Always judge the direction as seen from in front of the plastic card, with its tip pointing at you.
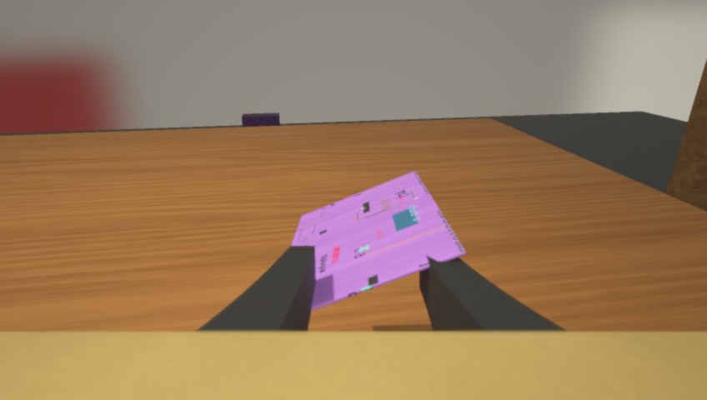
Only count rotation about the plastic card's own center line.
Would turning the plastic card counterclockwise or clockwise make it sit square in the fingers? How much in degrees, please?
counterclockwise, 22.5°
